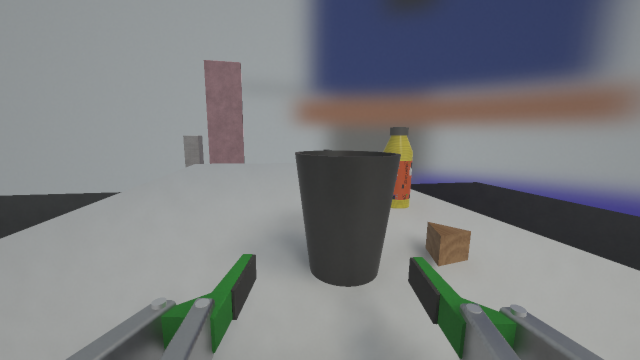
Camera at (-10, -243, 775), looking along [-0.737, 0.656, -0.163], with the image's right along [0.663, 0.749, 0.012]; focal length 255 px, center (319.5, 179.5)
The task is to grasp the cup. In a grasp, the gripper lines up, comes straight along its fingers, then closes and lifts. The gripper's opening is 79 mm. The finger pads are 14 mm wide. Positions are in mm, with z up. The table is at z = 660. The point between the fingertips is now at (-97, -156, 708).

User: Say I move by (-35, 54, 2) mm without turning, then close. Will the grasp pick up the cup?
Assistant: No.
